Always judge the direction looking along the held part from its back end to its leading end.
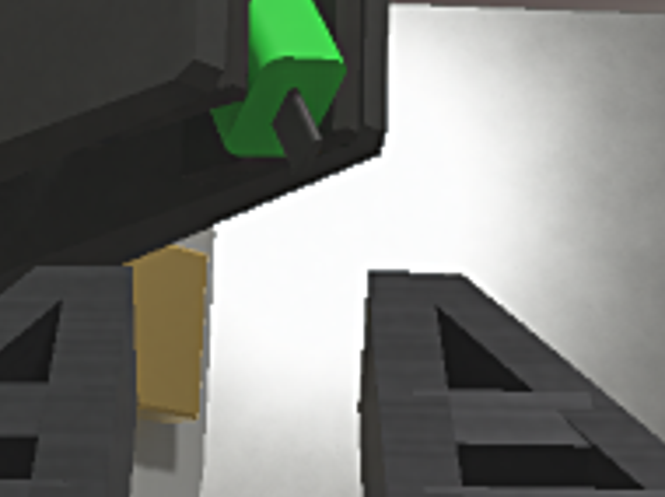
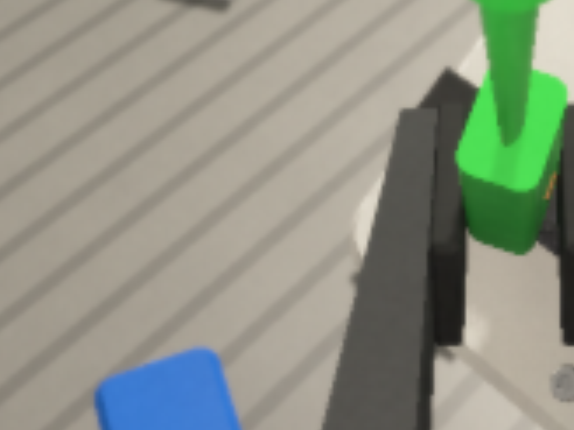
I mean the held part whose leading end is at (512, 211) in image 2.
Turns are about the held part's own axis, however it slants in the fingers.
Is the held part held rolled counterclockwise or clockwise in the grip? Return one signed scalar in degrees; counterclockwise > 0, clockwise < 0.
-19
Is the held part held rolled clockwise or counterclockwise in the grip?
clockwise
